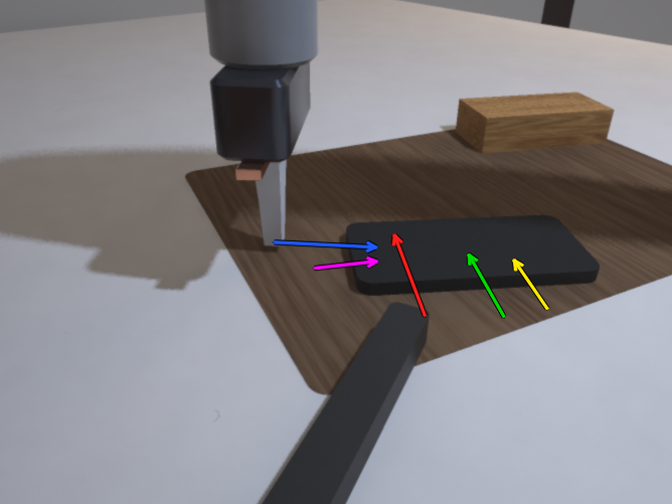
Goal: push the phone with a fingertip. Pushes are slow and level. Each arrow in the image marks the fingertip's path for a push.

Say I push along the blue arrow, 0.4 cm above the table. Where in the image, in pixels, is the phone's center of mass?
[466, 251]

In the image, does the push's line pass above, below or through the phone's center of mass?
Through it

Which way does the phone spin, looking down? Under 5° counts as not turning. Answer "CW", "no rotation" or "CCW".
no rotation
